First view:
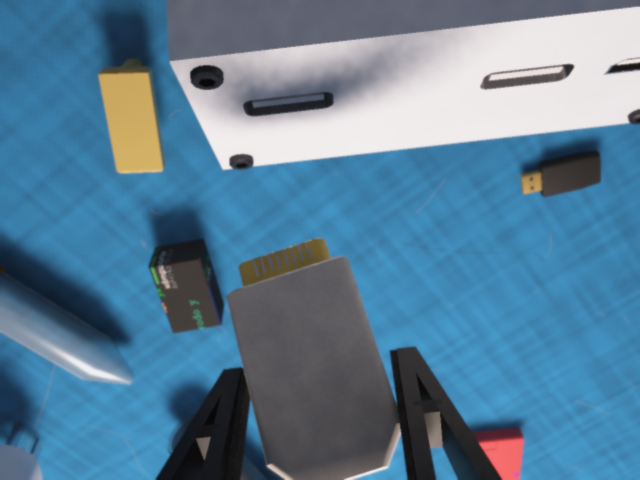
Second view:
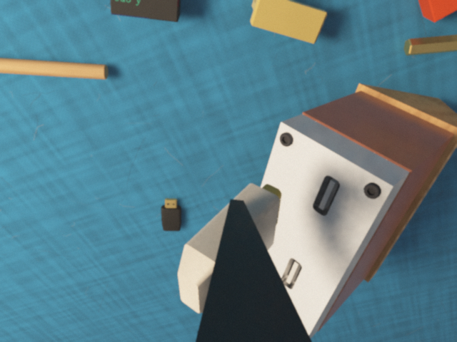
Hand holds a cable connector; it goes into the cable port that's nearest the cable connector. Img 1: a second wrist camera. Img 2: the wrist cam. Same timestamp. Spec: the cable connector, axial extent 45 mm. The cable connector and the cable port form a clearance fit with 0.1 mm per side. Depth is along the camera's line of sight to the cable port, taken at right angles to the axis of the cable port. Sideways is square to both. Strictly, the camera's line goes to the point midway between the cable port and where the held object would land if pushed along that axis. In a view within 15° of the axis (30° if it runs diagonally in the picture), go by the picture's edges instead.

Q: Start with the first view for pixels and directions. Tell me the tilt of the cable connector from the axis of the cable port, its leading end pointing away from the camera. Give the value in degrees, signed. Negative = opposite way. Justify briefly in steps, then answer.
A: If it were straight, the cable connector would be seen about 76° from end-on
It's seen about 68° from end-on
Its rear end leans 76 - 68 = 8° closer to the camera, so its leading end points farther from the camera
So: 8

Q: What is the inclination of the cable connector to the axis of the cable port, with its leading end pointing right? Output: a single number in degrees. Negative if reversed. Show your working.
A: Leading end at [282, 255]
30 mm back along its center line: [323, 396]
If it were straight, that would be at [296, 404]
The difference has a component of 27.0 px right
At about 5.22 px/mm, that's 27.0 / 5.22 = 5.2 mm
Its rear end leans asin(5.2 / 30) = 10° that way, so its leading end points left
So: -10

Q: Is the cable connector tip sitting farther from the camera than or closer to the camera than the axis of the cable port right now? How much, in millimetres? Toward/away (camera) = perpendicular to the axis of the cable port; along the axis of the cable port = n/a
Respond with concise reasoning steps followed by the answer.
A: The first view: leading end at [282, 255], cable port at [288, 104]
The second view: leading end at [271, 204], cable port at [325, 196]
Let g be the gap along the axis, d the offset away from the first view's camera, and s the offset to the right in the first view
s ≈ -4.4 mm
In the first view it looks 30.4 mm out along the axis: 0.89 g + 0.46 d + 0.01 s = 30.4
In the second view it looks -8.6 mm across the axis (down is positive): -0.93 d + 0.38 s = -8.6
Solving: g = 30.4 mm, d = 7.4 mm
So: 7.4 mm farther
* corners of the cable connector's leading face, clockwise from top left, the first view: [235, 264], [323, 235], [327, 247], [244, 275]
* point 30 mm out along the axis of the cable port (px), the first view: [303, 242]
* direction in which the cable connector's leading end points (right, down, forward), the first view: [-0.28, -0.88, 0.39]
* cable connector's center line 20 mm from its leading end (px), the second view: [239, 239]
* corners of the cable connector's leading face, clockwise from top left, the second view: [265, 181], [282, 190], [277, 226], [261, 217]
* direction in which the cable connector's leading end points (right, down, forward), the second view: [0.60, -0.51, 0.62]
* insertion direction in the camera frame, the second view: [0.68, -0.31, 0.67]
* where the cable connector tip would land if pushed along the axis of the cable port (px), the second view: [315, 178]
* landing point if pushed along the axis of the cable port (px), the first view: [270, 122]

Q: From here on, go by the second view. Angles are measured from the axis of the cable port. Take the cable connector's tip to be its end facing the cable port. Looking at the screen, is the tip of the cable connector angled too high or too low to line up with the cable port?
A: Too high

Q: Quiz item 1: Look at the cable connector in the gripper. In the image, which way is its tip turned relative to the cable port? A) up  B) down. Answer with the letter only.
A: A
